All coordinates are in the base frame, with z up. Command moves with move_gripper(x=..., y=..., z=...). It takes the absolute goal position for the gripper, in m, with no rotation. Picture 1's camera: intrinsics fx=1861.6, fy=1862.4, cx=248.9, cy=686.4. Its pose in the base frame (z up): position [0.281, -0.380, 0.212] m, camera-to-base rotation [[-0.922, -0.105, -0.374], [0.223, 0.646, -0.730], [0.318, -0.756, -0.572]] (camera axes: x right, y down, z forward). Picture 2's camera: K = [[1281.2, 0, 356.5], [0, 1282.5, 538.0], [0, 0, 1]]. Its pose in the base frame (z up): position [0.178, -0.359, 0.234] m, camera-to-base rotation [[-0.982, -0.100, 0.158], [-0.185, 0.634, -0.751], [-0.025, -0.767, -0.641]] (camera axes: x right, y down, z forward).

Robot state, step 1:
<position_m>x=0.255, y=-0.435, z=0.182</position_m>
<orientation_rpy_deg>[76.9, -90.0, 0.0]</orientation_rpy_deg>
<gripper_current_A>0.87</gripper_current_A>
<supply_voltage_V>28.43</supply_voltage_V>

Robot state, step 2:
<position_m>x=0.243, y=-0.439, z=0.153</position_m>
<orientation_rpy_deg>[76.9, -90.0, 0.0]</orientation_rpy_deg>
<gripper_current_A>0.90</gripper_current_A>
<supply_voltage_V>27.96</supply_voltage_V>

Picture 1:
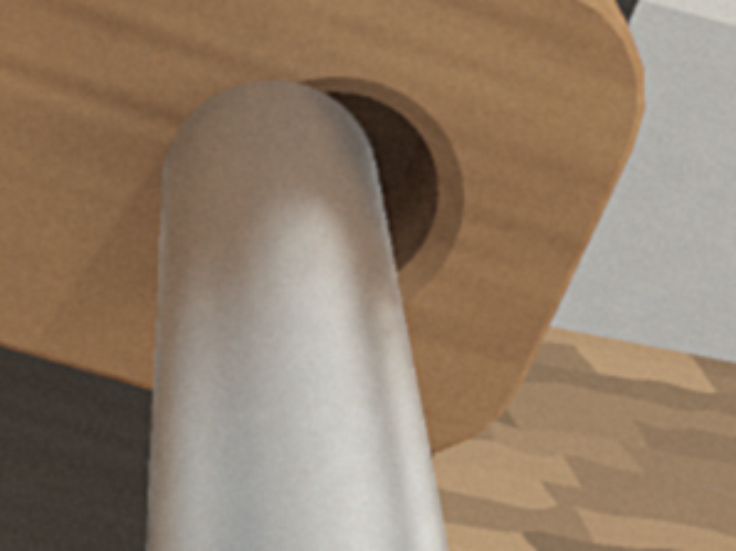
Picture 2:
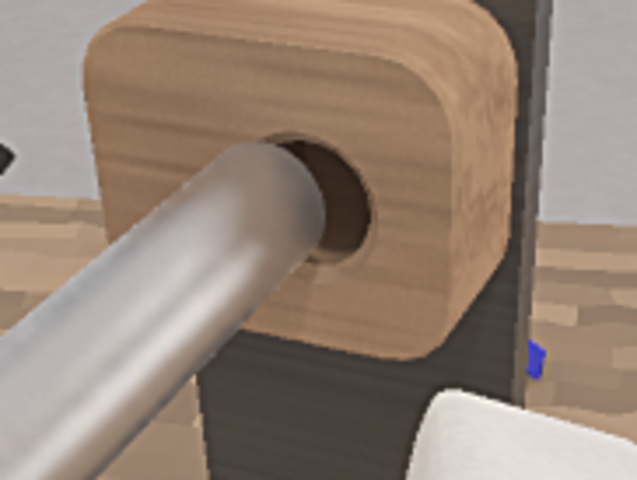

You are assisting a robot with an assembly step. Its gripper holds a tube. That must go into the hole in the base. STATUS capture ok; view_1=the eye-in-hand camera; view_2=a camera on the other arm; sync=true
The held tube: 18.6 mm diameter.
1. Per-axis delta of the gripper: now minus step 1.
x=-0.012, y=-0.004, z=-0.029
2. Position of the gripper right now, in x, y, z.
x=0.243, y=-0.439, z=0.153
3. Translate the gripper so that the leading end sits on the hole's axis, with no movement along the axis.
move_gripper(x=0.237, y=-0.438, z=0.153)
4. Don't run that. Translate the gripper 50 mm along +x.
move_gripper(x=0.293, y=-0.439, z=0.153)
